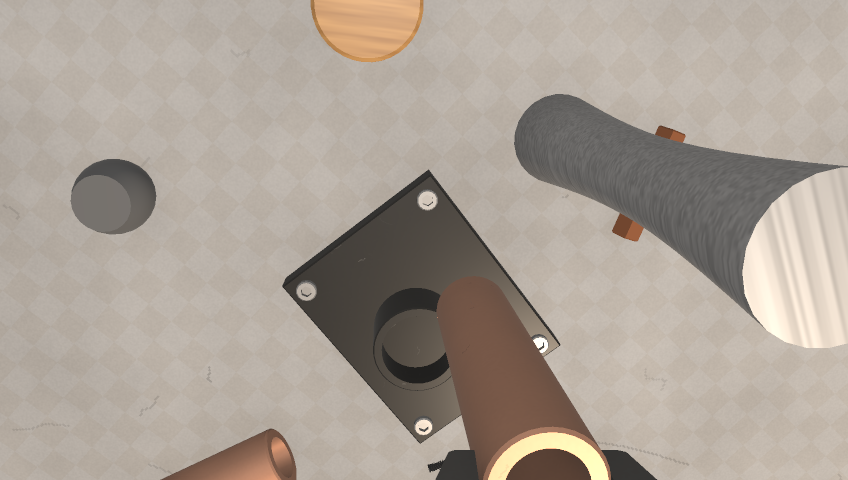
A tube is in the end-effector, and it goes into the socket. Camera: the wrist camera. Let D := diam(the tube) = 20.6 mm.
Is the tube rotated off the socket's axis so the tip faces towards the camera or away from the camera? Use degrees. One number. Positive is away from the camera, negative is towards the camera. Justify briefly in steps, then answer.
Tip at (472, 310)
50 mm back along its center line: (503, 384)
If it were straight, that would be at (502, 395)
The difference has a component of 10.3 px towards the camera
At about 4.22 px/mm, that's 10.3 / 4.22 = 2.4 mm
Its rear end leans asin(2.4 / 50) = 3° that way, so its tip points away from the camera
Final answer: 3
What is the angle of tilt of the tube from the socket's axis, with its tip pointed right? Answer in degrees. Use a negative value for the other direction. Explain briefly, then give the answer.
Tip at (472, 310)
50 mm back along its center line: (503, 384)
If it were straight, that would be at (502, 395)
The difference has a component of 3.0 px right
At about 4.7 px/mm, that's 3.0 / 4.7 = 0.6 mm
Its rear end leans asin(0.6 / 50) = 1° that way, so its tip points left
Final answer: -1
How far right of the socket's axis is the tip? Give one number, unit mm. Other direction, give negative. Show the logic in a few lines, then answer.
Tip at (472, 310), socket at (418, 350)
Gap along the axis ≈ 2.5 mm
Pushed straight in, it lands at (471, 307)
Its miss has a component of 61.1 px right
Scale that way ≈ 3.43 px/mm
Offset = 61.1 / 3.43 = 17.8 mm
Final answer: 17.8
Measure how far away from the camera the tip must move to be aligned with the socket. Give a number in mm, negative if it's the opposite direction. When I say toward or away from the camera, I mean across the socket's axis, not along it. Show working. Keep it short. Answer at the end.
Tip at (472, 310), socket at (418, 350)
Gap along the axis ≈ 2.5 mm
Pushed straight in, it lands at (471, 307)
Its miss has a component of 29.7 px towards the camera
Scale that way ≈ 3.18 px/mm
Offset = 29.7 / 3.18 = 9.3 mm
Final answer: 9.3
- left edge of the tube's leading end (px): (437, 319)
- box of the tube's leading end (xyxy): [436, 276, 507, 344]
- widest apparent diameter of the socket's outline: 73 px
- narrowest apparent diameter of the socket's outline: 67 px
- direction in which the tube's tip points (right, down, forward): [-0.06, -0.21, 0.98]
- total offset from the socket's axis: 20.1 mm
